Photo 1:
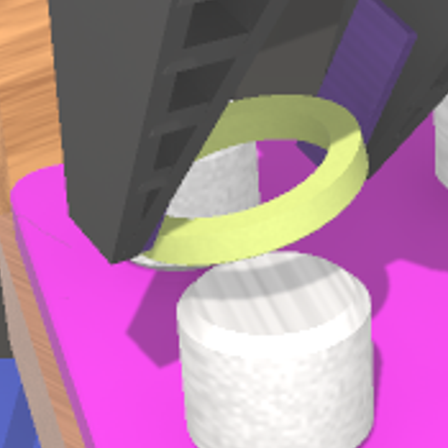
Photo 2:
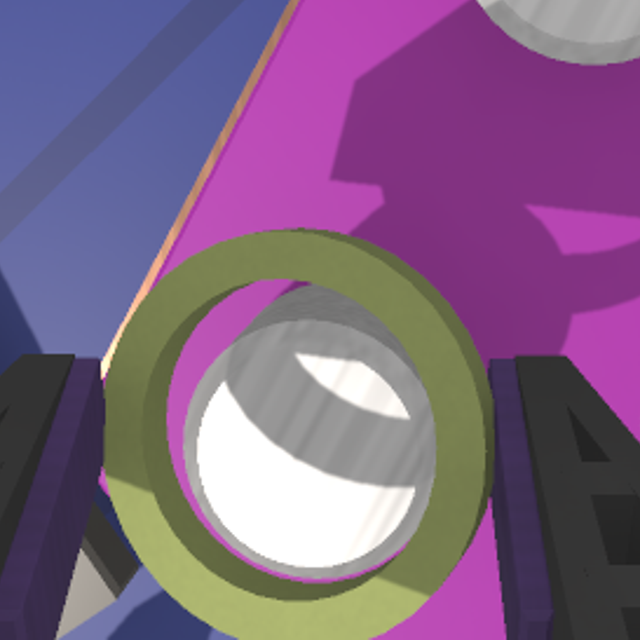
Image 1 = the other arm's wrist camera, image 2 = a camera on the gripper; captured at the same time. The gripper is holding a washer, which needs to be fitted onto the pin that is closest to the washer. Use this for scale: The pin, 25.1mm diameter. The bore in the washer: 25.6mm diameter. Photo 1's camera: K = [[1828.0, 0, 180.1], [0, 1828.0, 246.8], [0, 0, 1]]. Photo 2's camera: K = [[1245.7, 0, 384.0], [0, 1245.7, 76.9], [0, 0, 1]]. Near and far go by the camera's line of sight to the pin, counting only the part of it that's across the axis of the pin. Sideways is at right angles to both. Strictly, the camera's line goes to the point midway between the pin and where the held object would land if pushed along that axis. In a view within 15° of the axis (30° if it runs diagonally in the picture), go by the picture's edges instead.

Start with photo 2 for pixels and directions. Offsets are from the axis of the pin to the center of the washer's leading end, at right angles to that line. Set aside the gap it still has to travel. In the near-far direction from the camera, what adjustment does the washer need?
Move it farther from the camera.
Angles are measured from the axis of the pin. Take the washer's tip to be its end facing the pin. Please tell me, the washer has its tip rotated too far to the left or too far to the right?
Too far to the right.
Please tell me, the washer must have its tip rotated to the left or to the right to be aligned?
To the left.
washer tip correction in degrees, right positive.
-12
